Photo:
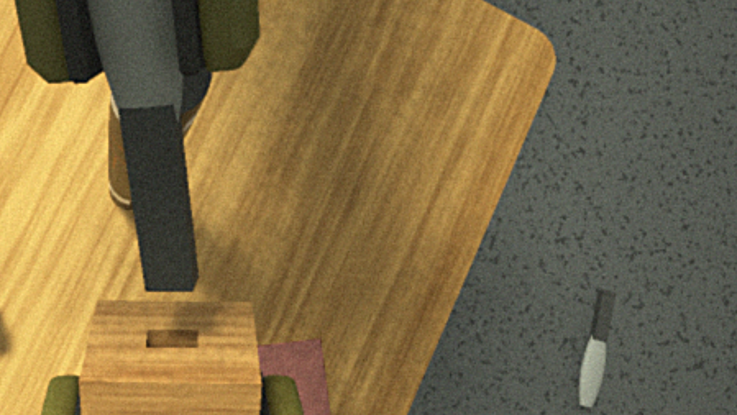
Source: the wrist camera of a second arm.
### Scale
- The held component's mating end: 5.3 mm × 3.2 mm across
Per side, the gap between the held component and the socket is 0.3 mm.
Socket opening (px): x=172, y=338
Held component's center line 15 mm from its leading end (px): x=154, y=149
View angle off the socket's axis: 57°
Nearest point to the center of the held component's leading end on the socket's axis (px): x=172, y=272
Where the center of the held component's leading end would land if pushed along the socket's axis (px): x=172, y=353
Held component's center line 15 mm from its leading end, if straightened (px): x=172, y=151
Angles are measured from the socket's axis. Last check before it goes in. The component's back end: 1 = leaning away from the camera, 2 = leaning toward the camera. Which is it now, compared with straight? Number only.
1
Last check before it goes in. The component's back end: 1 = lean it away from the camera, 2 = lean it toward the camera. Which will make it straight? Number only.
2
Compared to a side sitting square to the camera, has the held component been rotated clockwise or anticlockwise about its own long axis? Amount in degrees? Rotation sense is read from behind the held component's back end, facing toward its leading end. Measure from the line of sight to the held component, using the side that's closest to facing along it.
15° clockwise
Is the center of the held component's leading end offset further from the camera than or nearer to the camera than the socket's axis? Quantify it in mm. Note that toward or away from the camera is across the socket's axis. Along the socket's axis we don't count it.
3.1 mm nearer
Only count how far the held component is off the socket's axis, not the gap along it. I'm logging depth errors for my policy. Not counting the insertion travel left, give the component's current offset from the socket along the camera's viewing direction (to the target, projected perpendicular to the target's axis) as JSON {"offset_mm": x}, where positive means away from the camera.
{"offset_mm": -3.1}
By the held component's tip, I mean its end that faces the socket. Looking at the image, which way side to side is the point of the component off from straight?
Right
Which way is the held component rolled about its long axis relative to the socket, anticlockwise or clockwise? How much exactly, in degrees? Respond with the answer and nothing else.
10° clockwise
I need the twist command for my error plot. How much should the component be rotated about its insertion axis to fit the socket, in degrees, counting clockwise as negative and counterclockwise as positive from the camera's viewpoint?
10°
